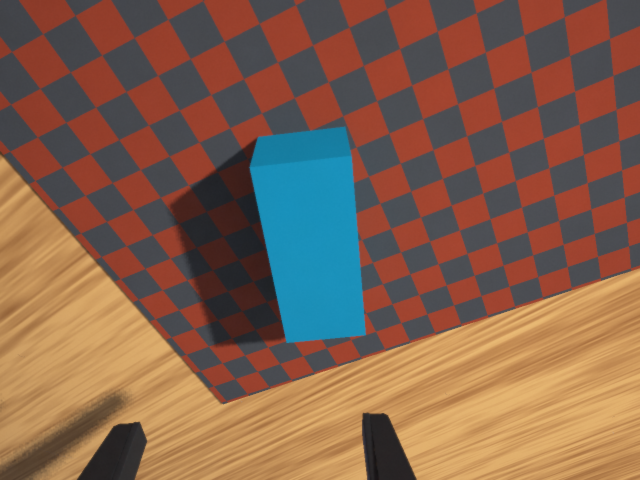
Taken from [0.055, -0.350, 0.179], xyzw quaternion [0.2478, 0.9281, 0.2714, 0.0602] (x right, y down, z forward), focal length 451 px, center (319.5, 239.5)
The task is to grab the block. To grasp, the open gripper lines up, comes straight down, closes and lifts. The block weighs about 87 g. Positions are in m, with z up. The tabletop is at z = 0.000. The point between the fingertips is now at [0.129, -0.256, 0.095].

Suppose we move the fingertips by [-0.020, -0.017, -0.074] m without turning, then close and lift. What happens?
It's held firmly, and lifts cleanly.

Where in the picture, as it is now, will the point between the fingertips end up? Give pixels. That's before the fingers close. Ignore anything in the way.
[290, 228]

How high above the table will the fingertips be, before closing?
0.021 m

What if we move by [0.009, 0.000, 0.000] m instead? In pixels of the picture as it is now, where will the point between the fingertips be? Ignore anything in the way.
[229, 435]

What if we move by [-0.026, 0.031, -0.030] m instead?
[367, 377]

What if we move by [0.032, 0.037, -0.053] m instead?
[253, 389]
